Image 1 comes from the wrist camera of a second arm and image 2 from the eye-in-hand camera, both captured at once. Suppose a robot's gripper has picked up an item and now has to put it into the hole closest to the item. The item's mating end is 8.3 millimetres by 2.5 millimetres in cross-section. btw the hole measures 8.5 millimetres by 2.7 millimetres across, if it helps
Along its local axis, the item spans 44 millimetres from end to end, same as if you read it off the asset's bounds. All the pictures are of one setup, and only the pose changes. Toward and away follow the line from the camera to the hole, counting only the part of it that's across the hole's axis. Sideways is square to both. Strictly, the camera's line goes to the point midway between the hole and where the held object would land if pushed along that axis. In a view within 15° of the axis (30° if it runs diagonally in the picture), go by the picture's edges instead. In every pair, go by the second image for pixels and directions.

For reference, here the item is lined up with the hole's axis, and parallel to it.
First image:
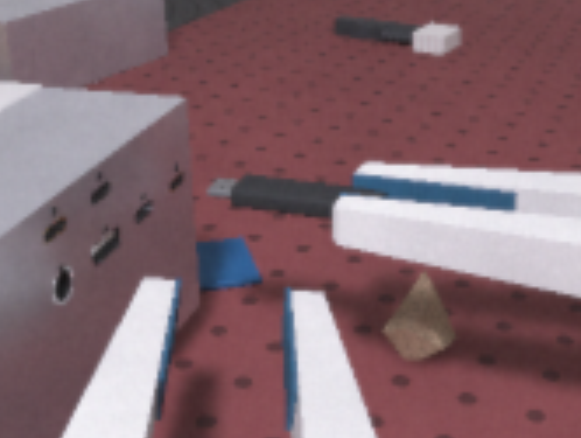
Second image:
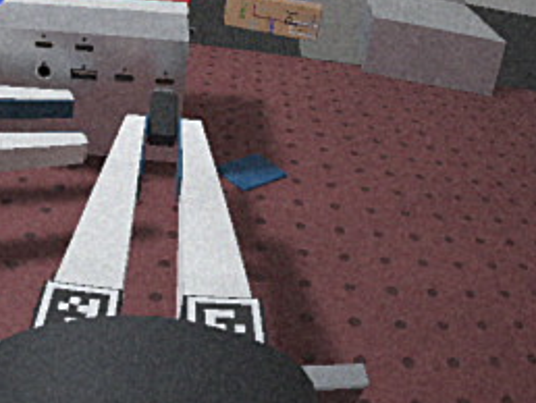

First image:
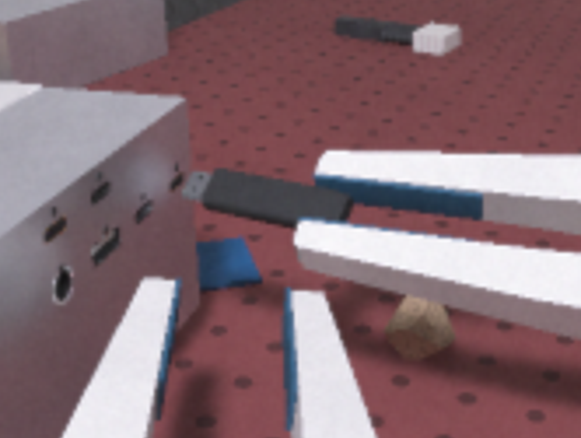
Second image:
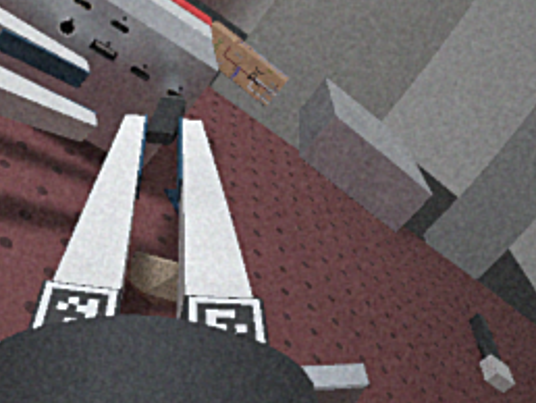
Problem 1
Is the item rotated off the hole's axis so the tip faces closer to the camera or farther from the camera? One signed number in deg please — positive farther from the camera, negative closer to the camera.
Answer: 6
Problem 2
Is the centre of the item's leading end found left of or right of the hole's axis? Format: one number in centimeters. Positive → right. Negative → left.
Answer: 0.0
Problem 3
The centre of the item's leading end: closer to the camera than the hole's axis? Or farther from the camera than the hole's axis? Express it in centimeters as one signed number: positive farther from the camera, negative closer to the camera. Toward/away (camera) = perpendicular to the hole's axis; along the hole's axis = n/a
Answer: 0.0
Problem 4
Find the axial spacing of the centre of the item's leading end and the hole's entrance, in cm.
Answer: 0.3

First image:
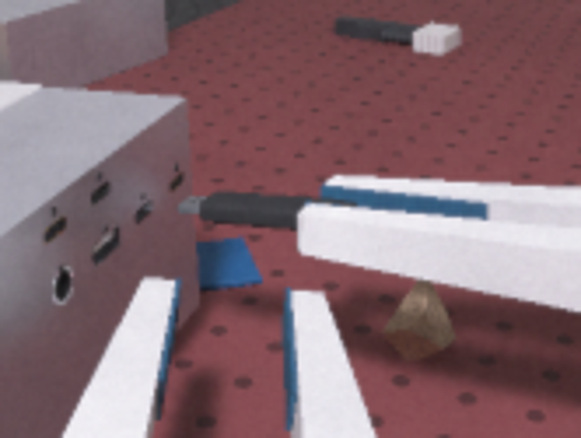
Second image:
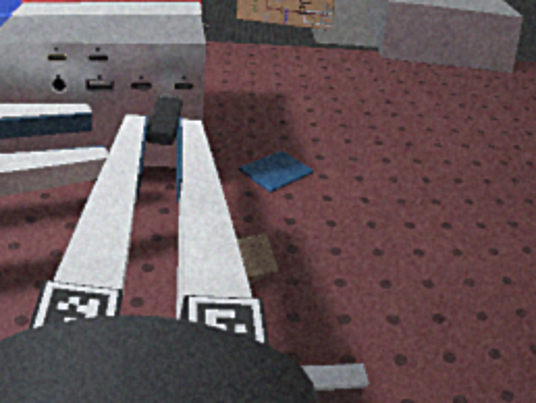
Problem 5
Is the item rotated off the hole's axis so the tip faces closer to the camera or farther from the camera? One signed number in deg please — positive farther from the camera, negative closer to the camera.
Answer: 5
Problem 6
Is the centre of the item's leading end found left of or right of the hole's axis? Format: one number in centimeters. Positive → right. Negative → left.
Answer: -0.6
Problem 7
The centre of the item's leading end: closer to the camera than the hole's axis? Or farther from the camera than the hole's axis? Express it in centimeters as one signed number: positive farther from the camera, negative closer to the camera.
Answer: 0.3
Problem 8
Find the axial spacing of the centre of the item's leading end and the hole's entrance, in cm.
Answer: 0.5

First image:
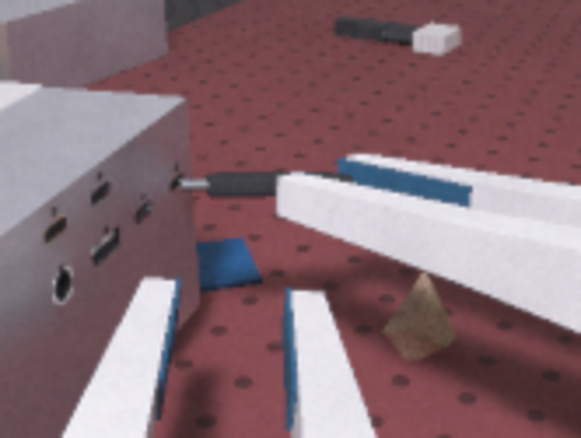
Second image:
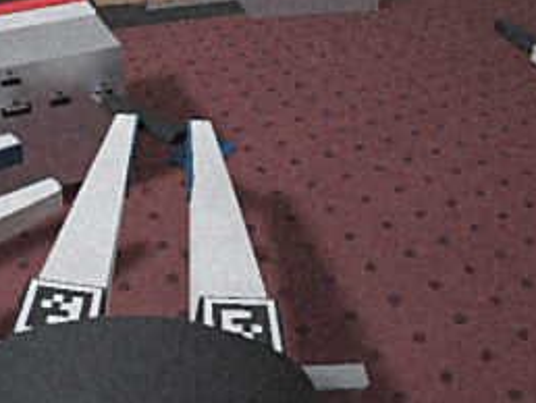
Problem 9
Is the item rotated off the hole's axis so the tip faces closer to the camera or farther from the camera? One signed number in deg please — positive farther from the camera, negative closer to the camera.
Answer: -15
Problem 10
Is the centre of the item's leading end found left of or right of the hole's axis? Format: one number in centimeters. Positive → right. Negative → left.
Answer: -0.3
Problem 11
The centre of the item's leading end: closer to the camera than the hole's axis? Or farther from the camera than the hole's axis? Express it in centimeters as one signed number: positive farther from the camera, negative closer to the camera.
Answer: -0.2
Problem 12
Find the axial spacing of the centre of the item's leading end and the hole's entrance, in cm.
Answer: 0.2
